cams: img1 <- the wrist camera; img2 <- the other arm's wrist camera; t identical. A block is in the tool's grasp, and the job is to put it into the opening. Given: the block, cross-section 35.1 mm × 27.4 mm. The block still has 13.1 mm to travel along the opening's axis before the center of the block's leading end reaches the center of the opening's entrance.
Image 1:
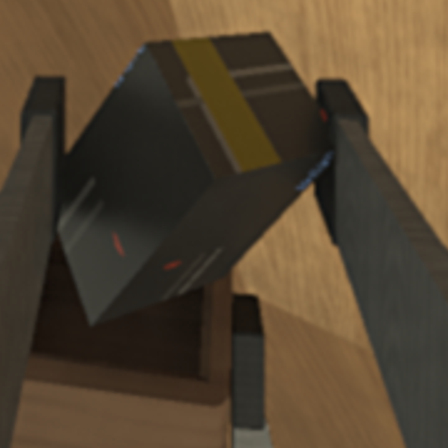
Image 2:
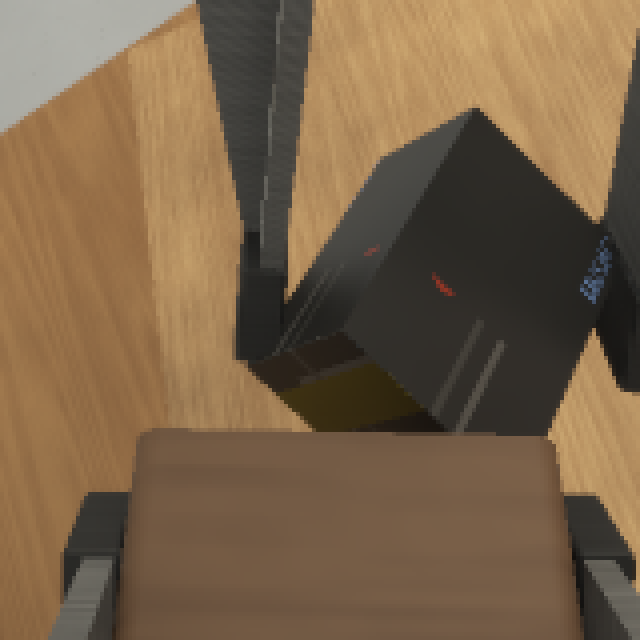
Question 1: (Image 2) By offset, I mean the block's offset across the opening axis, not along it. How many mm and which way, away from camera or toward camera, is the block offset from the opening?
0.8 mm away from the camera.

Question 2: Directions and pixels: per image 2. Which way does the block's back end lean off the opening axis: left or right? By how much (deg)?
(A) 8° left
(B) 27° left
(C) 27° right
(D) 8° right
C

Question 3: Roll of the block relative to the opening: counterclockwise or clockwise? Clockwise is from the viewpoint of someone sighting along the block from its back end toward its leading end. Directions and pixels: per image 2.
counterclockwise

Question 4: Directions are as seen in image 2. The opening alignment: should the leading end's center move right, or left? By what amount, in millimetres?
left, 4.7 mm

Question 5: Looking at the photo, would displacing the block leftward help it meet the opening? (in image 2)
Yes

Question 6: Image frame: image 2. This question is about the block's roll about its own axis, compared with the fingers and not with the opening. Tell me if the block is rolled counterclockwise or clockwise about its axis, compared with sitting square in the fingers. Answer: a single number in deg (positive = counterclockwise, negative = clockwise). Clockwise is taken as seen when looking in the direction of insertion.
30
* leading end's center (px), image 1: (133, 233)
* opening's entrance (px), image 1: (112, 274)
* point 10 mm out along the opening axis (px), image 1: (111, 243)
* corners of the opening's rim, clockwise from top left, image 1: (41, 196), (208, 215), (199, 369), (0, 341)
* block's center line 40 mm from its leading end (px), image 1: (226, 119)
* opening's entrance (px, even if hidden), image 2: (343, 515)
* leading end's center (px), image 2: (375, 429)
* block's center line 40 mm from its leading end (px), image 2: (480, 234)
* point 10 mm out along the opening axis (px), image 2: (343, 446)
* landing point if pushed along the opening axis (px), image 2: (378, 518)
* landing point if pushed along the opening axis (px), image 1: (133, 273)
